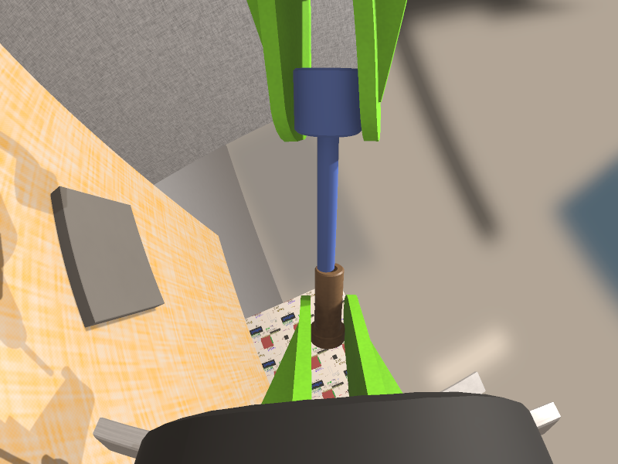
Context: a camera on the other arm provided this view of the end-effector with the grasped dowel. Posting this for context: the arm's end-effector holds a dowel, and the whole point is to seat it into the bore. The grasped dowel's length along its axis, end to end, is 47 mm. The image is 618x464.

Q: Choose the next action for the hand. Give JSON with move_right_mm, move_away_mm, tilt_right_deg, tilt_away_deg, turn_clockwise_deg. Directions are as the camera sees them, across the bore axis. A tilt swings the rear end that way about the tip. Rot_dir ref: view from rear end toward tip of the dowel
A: {"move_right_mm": 1.0, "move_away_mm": 9.4, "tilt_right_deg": -1, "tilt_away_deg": 9, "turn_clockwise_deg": 0}
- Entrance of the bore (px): (329, 268)
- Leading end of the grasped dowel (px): (325, 267)
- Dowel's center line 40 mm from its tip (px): (328, 102)
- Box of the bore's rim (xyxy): [321, 264, 337, 272]
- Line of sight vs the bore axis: 61.9°
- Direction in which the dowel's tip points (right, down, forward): [0.01, 0.87, 0.49]
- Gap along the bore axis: 5.4 mm
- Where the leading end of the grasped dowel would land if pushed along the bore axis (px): (325, 285)
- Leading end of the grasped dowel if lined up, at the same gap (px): (329, 251)
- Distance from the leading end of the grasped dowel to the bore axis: 9.4 mm
